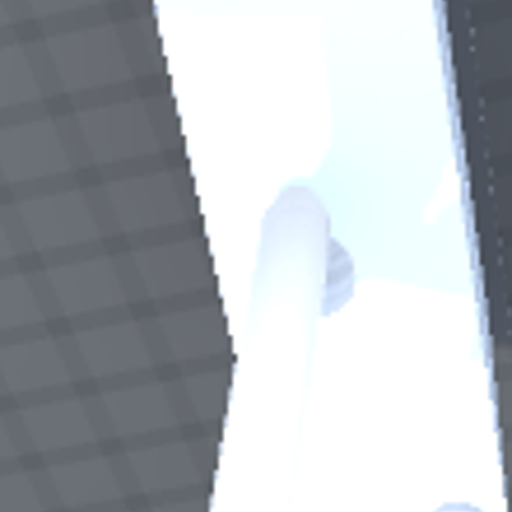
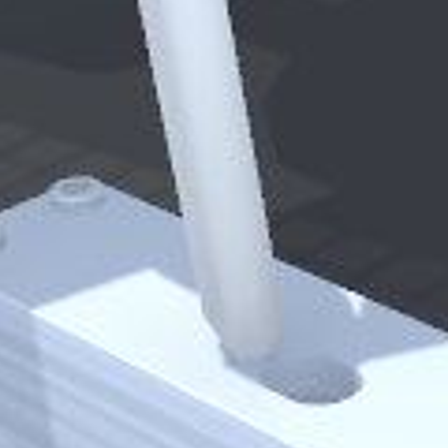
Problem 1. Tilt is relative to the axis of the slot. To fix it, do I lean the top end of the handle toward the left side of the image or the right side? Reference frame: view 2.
Right side
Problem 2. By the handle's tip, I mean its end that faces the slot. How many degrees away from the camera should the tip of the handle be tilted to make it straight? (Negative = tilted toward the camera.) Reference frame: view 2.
-3°
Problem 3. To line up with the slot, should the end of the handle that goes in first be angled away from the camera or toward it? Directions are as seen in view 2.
toward
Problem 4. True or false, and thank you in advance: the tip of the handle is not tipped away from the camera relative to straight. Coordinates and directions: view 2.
False
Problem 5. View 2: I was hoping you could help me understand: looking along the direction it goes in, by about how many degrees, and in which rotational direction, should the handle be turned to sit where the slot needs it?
13° counterclockwise
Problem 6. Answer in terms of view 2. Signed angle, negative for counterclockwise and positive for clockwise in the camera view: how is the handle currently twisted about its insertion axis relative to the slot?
13°
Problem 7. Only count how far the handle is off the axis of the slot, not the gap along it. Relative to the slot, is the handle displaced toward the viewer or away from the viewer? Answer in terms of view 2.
Away from the viewer
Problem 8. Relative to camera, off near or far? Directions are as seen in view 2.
Far
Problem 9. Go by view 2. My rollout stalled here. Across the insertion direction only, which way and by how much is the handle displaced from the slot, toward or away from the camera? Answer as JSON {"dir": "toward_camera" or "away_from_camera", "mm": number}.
{"dir": "away_from_camera", "mm": 7.2}
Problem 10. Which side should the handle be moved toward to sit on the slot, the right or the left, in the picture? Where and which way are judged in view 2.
right
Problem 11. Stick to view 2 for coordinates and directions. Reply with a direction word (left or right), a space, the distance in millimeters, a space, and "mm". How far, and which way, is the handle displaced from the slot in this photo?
left 6.0 mm
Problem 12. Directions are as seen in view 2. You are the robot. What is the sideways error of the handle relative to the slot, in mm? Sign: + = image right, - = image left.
-6.0 mm
